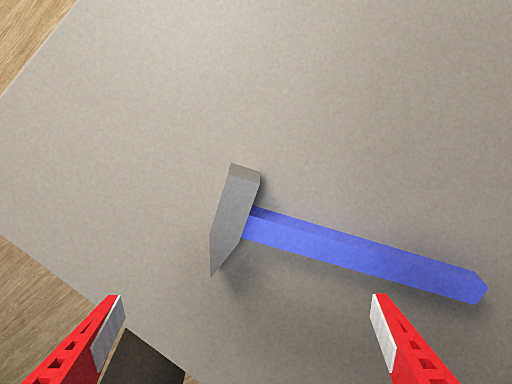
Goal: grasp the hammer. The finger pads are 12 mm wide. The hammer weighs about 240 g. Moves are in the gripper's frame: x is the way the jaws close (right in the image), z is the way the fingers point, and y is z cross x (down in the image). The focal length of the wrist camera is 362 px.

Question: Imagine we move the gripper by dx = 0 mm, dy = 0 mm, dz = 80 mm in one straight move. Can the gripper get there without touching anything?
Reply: Yes.

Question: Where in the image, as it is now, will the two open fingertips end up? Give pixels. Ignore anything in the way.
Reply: (169, 214) and (336, 212)
